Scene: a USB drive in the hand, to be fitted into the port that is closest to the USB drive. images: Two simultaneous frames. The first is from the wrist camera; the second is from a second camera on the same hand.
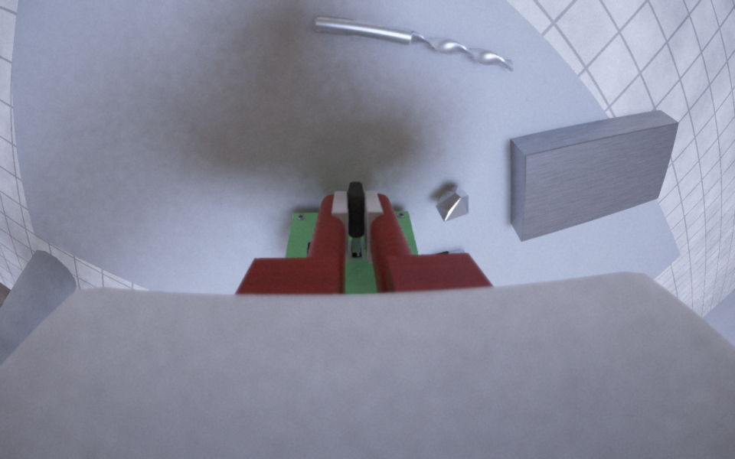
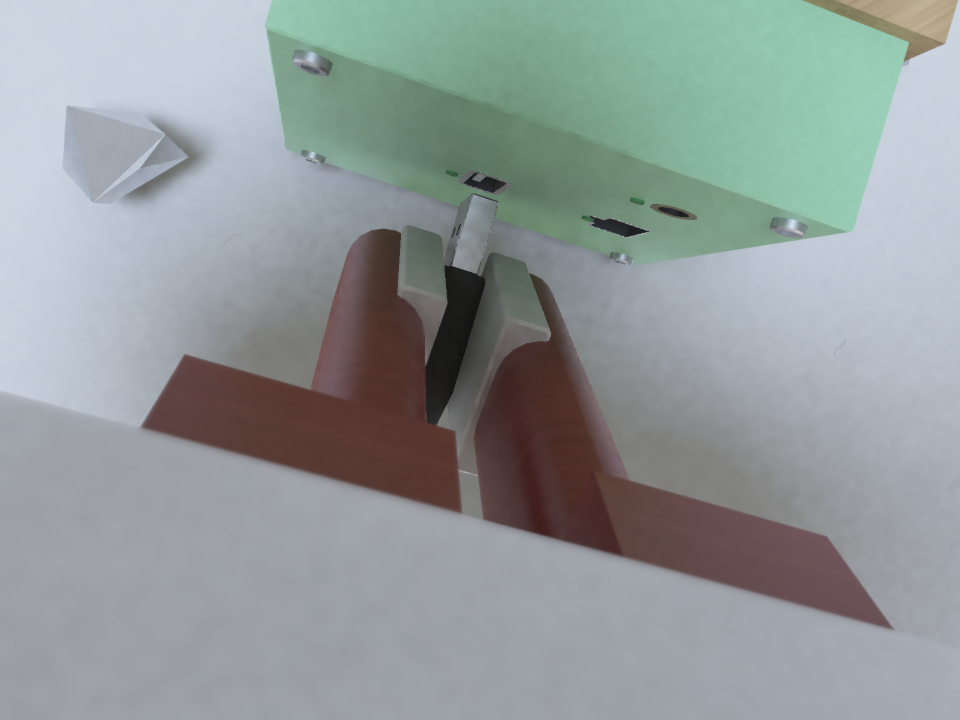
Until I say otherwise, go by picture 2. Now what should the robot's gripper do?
It's lined up and straight, so guide it straight in.
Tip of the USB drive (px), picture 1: [356, 244]
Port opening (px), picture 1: [356, 248]
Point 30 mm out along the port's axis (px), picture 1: [356, 204]
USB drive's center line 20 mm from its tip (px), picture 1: [356, 215]
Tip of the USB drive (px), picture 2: [479, 201]
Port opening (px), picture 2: [484, 183]
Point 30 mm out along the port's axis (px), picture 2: [430, 362]
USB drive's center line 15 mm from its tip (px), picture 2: [452, 291]
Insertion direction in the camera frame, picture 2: [0.29, -0.96, 0.01]
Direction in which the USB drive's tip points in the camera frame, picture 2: [0.28, -0.96, 0.01]
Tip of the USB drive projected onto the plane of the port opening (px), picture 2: [485, 183]
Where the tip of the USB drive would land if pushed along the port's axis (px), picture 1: [356, 248]
